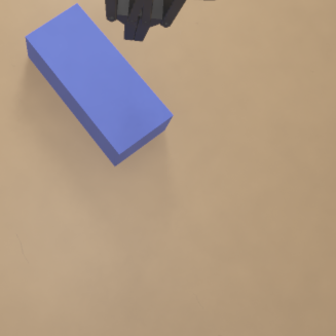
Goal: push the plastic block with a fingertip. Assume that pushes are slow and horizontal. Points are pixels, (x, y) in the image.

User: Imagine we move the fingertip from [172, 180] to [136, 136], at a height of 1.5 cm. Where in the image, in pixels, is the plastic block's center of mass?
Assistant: [95, 83]

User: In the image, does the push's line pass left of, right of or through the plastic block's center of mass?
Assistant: Through it

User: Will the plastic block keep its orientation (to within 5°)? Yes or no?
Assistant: Yes
